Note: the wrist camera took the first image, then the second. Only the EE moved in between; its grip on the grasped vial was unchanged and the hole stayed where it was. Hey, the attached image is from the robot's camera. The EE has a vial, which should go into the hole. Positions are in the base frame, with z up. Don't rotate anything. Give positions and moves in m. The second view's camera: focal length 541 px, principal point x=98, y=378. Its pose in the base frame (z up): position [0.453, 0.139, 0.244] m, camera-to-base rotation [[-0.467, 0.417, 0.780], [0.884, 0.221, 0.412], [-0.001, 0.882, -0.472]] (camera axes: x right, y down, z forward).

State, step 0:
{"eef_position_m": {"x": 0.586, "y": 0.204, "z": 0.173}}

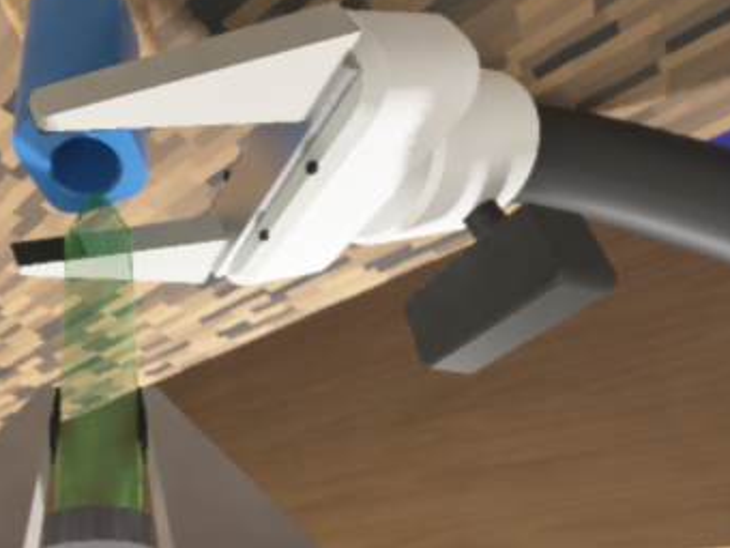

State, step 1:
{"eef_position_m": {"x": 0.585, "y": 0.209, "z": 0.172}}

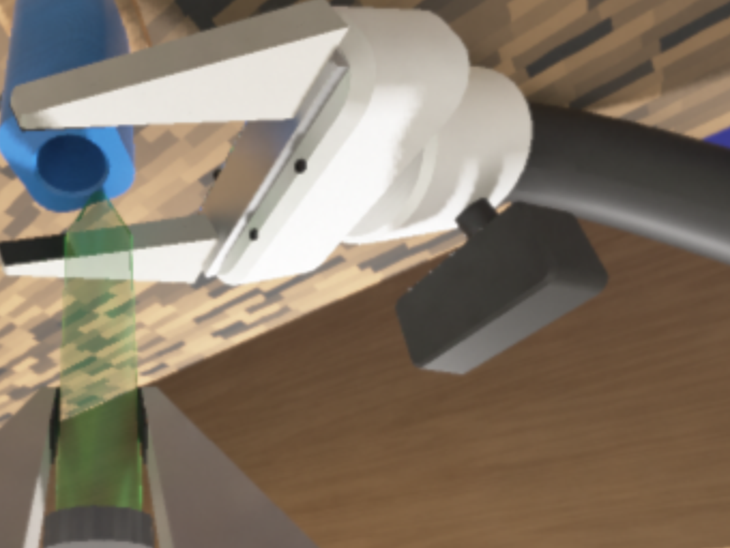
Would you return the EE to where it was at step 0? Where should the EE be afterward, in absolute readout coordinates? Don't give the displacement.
{"x": 0.586, "y": 0.204, "z": 0.173}
